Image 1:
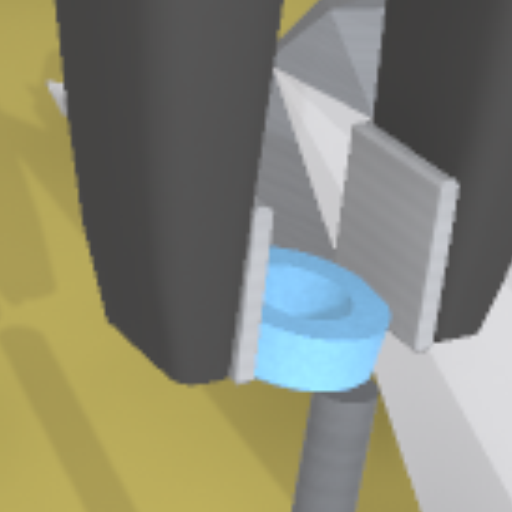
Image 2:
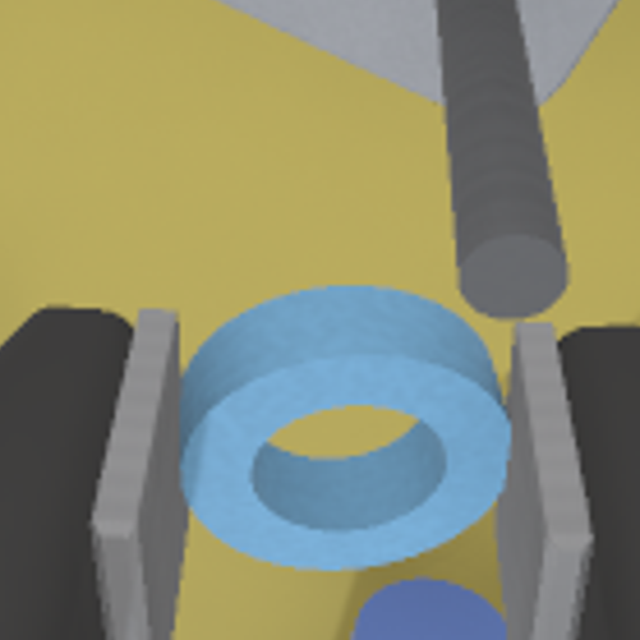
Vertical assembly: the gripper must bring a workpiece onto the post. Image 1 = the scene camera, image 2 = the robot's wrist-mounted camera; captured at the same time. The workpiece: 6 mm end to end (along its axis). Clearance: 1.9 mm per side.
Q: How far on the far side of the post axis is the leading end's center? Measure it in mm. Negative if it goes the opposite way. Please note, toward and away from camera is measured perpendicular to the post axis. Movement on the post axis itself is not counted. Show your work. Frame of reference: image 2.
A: Image 2: leading end at (337, 398), post at (513, 278)
Image 1: leading end at (284, 344), post at (346, 386)
Let g be the gap along the axis, d the offset away from image 2's camera, and s the offset to the right in image 2
s ≈ -10.5 mm
In image 2 it looks 5.6 mm out along the axis: 0.63 g + 0.78 d + 0.08 s = 5.6
In image 1 it looks 2.9 mm out along the axis: 0.88 g - 0.36 d + 0.32 s = 2.9
Solving: g = 7.9 mm, d = 1.9 mm
So: 1.9
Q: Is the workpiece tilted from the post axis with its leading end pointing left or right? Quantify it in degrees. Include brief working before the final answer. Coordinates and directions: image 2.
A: Leading end at (337, 398)
10 mm back along its center line: (360, 534)
If it were straight, that would be at (334, 528)
The difference has a component of 24.7 px right
At about 19.86 px/mm, that's 24.7 / 19.86 = 1.2 mm
Its back end leans asin(1.2 / 10) = 7° that way, so its leading end points left
So: 7° left
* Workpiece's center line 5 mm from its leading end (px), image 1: (299, 298)
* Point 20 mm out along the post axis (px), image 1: (380, 201)
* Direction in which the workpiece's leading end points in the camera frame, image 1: [-0.23, 0.75, 0.62]
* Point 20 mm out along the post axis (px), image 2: (547, 525)
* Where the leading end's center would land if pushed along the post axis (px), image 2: (340, 310)
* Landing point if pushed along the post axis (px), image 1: (272, 416)
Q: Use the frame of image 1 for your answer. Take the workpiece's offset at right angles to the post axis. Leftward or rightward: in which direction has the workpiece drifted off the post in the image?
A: Leftward
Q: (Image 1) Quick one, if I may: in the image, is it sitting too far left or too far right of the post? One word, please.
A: left
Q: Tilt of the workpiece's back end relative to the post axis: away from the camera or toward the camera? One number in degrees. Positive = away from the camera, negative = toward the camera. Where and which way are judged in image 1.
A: 2
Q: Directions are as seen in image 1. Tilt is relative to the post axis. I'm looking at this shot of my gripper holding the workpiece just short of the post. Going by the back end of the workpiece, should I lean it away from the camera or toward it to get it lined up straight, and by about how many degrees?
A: Toward the camera, 2°
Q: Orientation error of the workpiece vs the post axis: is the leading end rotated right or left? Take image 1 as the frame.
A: Left
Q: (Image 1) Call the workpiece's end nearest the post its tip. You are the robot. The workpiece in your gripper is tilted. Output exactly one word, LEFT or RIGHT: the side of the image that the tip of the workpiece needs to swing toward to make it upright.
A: RIGHT
